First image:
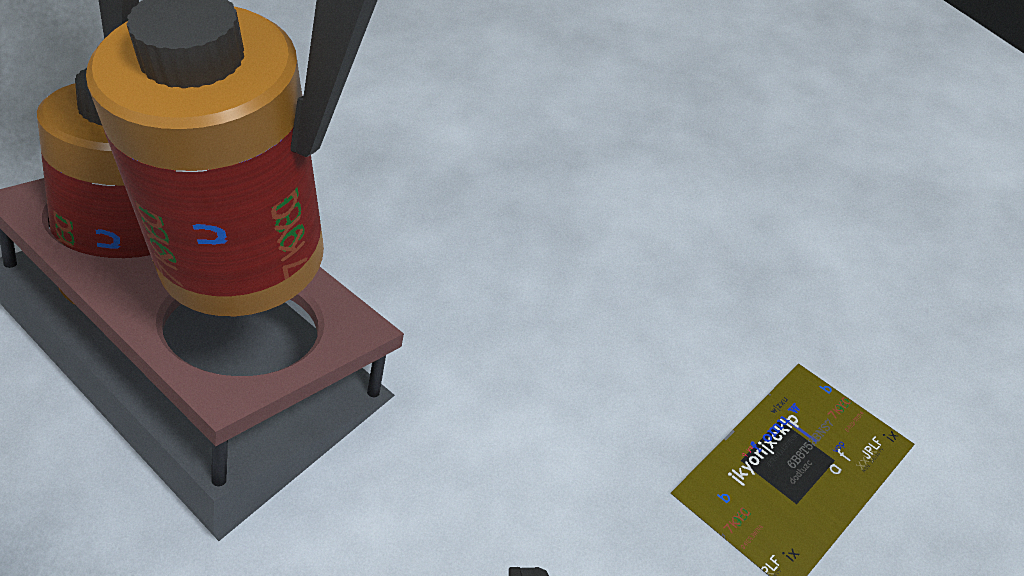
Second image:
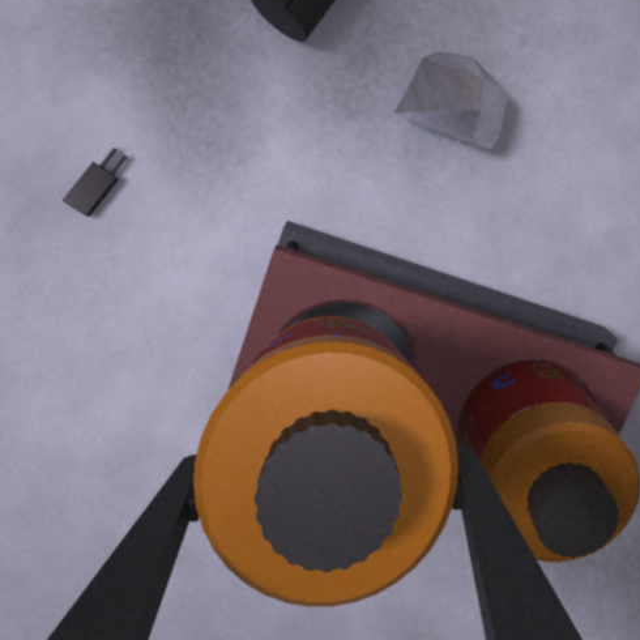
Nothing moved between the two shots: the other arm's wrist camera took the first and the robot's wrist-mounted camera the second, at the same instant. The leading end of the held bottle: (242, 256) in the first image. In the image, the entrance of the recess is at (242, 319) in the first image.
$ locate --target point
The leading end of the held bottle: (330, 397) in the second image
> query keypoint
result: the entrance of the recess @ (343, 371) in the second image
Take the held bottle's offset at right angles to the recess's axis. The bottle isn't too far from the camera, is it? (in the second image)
No, it isn't.

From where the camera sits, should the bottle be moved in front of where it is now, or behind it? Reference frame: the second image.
behind

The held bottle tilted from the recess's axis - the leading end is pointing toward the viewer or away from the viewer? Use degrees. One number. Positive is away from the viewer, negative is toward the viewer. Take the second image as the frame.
16

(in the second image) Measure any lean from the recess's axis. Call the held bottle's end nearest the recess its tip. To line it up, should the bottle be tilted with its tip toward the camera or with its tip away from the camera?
Tilt it 16° with its tip toward the camera.

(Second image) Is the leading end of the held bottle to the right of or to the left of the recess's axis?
left

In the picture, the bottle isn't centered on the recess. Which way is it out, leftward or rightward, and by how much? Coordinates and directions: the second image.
Leftward, 4 mm

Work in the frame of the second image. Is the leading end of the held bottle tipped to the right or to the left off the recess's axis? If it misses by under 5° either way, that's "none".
none

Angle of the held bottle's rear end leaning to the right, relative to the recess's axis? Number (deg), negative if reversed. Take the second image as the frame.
1
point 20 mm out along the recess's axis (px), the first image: (244, 277)
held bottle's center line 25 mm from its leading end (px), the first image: (229, 204)
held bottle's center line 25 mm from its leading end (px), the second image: (330, 414)
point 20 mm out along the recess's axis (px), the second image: (342, 395)
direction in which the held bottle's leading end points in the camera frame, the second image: [-0.14, 0.04, 0.99]
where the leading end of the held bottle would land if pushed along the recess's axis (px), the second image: (333, 355)
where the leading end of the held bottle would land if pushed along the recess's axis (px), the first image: (239, 334)

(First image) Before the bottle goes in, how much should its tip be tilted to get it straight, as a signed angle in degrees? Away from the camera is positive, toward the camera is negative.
-12°

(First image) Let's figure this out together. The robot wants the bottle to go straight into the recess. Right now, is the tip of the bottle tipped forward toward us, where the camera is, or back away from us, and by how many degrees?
Back away from us, 12 degrees.

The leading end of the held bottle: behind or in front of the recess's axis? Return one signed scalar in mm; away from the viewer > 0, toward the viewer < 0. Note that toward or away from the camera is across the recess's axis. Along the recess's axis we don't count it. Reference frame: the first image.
-8

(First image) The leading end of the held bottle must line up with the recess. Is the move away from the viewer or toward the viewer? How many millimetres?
8 mm away
